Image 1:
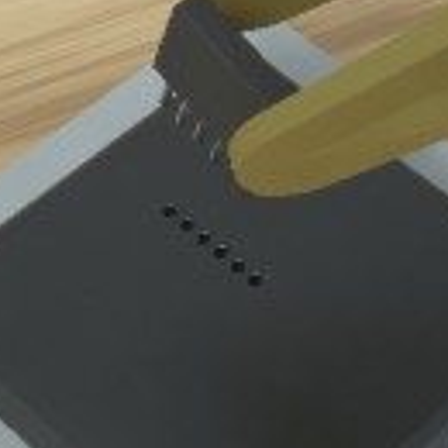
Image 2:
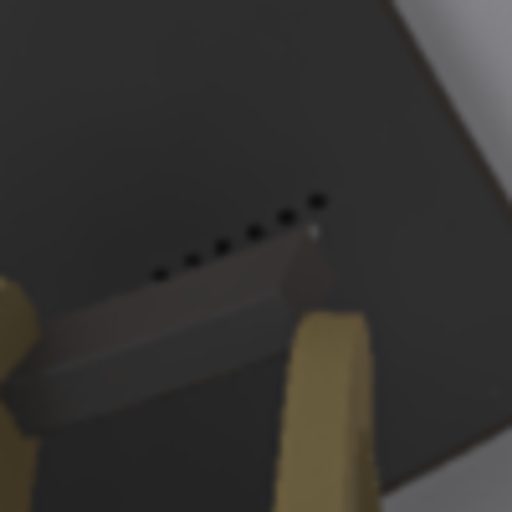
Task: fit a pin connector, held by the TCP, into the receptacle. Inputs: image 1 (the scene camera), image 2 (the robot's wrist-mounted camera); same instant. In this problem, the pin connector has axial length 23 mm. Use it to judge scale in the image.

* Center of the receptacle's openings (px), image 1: (212, 245)
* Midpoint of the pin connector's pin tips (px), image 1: (205, 149)
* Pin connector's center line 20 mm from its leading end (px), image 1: (239, 71)
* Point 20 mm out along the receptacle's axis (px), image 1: (209, 156)
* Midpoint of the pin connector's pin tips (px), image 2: (211, 267)
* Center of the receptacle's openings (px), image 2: (240, 241)
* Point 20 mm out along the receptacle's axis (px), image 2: (252, 271)
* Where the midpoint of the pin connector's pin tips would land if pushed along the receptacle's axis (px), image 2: (202, 227)
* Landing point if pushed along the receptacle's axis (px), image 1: (210, 267)
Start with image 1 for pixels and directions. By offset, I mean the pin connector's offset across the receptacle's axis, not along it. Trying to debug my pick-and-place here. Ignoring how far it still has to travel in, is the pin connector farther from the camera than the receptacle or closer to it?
Closer
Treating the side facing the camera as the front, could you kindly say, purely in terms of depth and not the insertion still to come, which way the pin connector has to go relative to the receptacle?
Toward the back
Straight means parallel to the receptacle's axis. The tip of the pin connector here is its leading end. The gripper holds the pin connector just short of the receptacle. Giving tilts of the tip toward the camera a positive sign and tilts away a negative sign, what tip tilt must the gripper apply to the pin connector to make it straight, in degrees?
+10°
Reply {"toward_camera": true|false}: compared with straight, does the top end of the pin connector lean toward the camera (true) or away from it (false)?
{"toward_camera": true}
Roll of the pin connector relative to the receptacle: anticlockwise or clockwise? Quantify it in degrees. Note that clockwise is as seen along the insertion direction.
Clockwise, 2°
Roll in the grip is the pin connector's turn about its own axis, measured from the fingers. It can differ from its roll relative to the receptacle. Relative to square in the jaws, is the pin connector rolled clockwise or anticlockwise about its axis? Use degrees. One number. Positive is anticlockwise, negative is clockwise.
27
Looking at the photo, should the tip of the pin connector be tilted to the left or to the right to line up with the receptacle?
To the right.
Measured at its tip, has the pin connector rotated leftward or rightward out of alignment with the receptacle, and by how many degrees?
Leftward, 13°
